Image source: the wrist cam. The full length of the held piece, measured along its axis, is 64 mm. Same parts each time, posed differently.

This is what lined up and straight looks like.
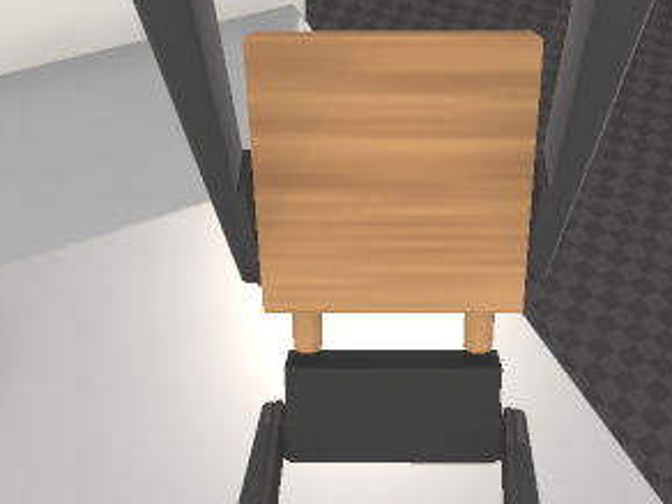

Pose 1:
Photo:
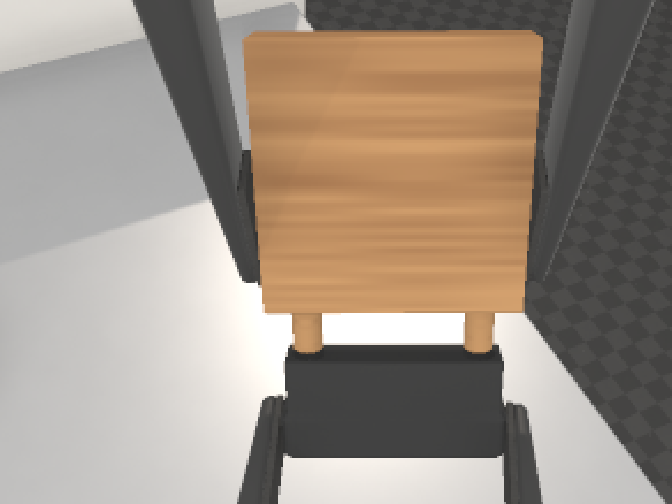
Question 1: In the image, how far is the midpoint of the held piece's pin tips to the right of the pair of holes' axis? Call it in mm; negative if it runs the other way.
0
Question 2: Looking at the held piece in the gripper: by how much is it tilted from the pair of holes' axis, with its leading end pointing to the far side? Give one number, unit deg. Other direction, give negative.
0
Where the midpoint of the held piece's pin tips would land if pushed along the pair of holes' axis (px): [393, 352]

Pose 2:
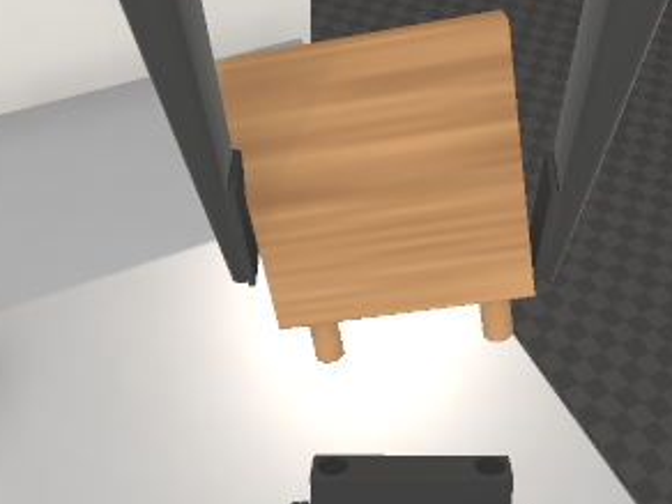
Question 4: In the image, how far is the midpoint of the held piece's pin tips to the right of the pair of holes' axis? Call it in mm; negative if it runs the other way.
0
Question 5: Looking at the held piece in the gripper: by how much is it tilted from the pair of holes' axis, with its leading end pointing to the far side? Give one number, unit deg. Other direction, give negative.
1
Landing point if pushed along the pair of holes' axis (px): [412, 466]

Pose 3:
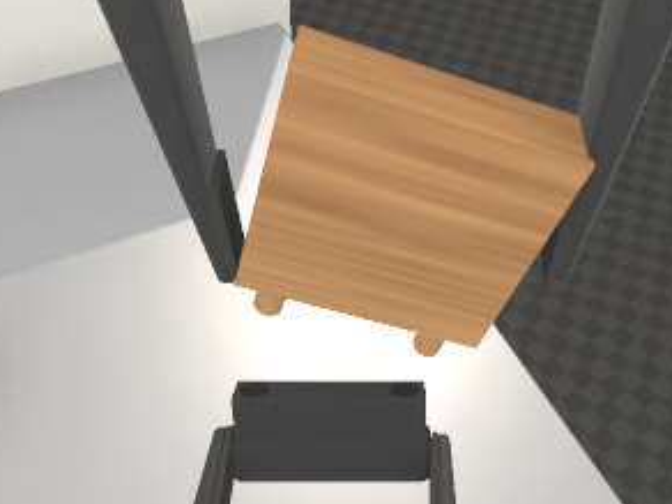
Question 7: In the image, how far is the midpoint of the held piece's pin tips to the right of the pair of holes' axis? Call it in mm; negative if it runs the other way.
5
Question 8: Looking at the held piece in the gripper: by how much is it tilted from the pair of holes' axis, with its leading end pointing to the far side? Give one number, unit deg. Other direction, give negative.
27
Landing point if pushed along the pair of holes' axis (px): [349, 406]

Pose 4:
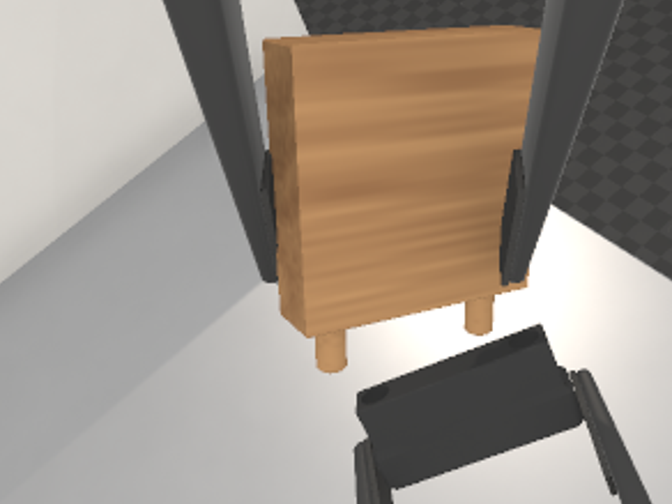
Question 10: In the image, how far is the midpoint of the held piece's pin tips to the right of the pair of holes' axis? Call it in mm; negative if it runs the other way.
-6
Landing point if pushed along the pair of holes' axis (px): [429, 392]

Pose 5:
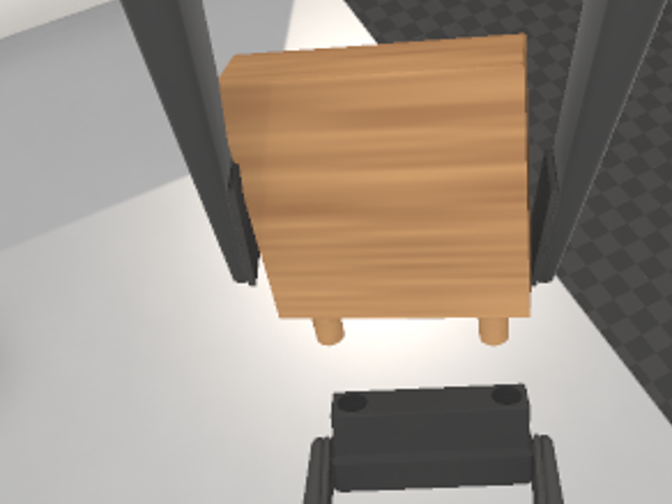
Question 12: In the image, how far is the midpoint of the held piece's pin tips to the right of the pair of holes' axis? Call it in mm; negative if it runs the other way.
-4
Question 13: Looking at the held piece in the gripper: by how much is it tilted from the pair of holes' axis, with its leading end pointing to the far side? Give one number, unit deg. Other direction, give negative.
9
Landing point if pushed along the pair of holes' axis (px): [414, 407]

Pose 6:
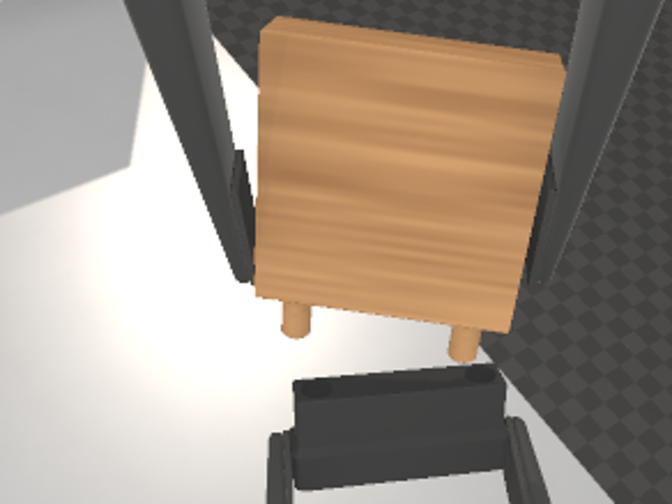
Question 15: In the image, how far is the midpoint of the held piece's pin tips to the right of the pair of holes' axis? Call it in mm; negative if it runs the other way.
-5
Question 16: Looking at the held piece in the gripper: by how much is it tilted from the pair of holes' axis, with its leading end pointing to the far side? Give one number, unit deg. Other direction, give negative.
3
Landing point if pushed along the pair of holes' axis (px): [378, 374]

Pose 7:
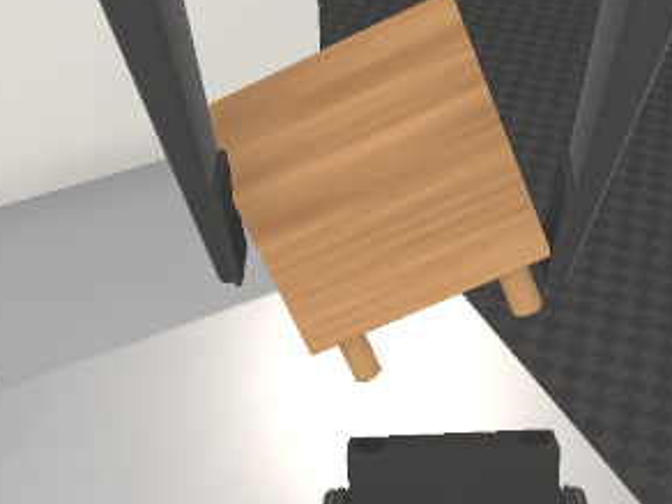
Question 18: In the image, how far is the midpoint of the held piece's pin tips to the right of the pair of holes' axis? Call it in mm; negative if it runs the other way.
0
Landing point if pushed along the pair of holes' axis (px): [450, 442]
